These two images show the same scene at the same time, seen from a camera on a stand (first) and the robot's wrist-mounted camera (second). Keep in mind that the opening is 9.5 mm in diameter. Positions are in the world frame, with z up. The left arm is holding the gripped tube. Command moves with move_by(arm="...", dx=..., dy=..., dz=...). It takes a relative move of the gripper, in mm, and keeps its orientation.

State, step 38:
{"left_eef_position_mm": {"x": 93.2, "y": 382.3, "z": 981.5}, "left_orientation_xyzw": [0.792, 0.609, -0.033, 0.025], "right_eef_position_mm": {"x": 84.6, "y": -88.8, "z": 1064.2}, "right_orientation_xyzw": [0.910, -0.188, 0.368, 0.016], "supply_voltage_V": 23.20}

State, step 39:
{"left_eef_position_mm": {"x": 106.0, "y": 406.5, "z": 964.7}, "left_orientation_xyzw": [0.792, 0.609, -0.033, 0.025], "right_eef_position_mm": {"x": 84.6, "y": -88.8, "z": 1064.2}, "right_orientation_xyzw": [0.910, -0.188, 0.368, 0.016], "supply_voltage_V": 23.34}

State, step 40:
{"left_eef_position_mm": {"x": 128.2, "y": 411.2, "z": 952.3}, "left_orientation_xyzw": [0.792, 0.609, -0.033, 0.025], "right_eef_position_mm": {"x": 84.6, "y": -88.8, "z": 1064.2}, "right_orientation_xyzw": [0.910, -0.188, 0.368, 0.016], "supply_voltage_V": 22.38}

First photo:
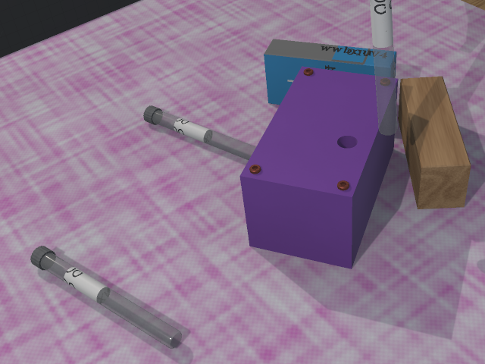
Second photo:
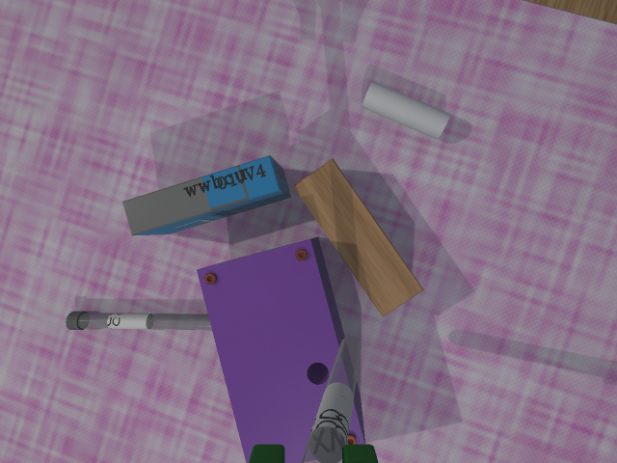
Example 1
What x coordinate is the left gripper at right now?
128.2 mm

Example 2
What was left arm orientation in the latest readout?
[0.792, 0.609, -0.033, 0.025]

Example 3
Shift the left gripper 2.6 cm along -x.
move_by(arm="left", dx=-26.0, dy=0.0, dz=0.0)
